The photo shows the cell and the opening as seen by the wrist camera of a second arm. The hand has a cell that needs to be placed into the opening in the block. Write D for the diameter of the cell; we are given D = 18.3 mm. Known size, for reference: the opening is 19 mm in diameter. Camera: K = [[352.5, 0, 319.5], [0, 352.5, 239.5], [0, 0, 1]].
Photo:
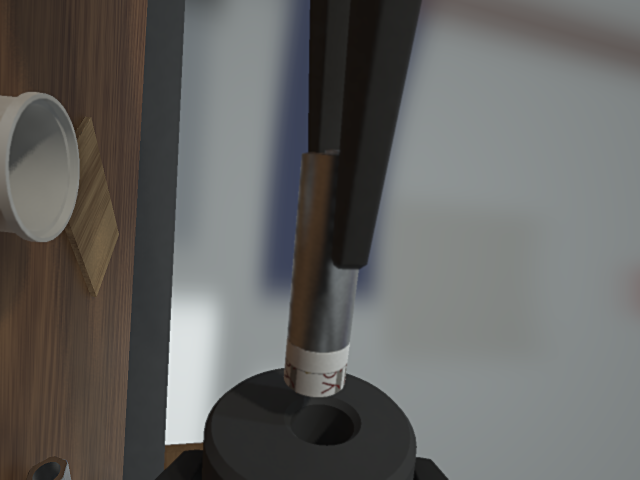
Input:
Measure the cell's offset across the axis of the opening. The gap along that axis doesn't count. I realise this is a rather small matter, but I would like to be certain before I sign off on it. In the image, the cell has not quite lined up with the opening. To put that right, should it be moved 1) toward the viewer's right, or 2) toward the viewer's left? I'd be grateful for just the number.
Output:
1
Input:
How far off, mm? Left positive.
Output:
3 mm
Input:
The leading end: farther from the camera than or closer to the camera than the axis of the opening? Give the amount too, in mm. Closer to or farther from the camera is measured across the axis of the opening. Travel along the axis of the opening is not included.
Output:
farther, 2 mm
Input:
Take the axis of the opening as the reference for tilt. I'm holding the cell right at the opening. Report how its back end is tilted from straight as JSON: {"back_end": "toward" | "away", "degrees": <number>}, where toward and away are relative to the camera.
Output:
{"back_end": "toward", "degrees": 3.8}
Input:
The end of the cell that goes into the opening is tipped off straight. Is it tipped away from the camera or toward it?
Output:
away
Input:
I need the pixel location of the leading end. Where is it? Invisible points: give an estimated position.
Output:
[314, 378]
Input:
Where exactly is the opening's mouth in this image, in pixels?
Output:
[322, 417]
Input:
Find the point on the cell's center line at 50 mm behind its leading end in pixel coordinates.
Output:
[331, 212]
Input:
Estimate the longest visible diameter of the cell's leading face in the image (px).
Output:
61 px
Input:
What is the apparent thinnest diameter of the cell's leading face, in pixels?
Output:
36 px
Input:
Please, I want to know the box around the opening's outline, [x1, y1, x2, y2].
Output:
[290, 398, 354, 440]
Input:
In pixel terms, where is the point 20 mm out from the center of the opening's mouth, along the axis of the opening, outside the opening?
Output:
[328, 354]
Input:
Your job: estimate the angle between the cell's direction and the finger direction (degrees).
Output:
3.9°
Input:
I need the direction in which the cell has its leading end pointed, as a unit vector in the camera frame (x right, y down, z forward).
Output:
[-0.09, 0.97, 0.21]
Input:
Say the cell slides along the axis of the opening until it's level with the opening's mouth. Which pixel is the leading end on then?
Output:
[311, 411]
